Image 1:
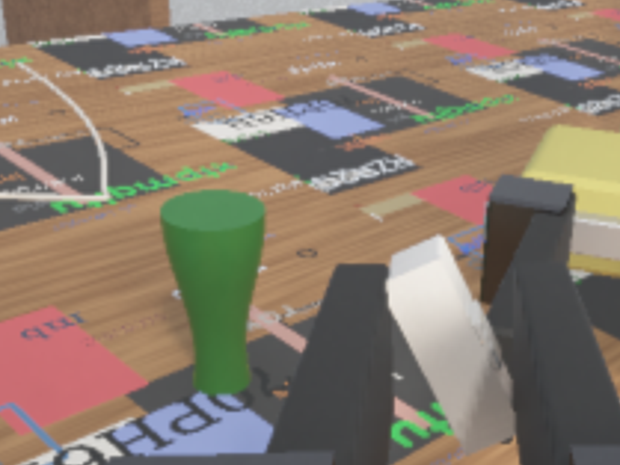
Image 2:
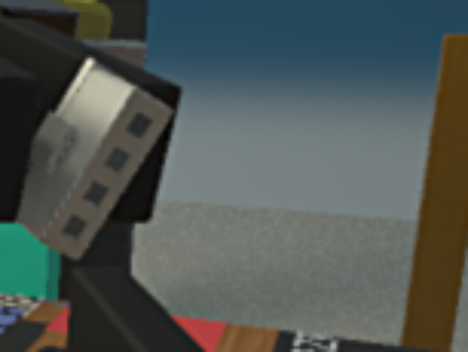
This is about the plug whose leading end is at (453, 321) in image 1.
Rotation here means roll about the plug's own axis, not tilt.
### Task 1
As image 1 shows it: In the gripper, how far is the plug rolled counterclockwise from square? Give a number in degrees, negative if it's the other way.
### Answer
+24
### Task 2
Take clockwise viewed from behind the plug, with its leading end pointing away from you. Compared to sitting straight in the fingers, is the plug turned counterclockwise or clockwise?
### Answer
counterclockwise
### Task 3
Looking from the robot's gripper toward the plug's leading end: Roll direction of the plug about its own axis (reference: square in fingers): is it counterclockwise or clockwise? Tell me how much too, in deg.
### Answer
counterclockwise, 24°
